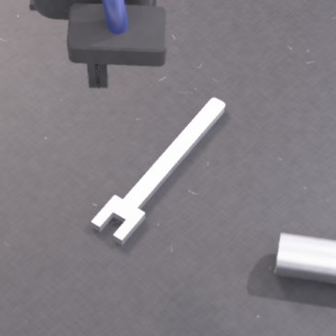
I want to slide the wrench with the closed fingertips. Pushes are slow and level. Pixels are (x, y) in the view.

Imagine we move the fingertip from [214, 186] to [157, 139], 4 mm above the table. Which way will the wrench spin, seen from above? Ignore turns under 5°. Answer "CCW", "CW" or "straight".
CCW
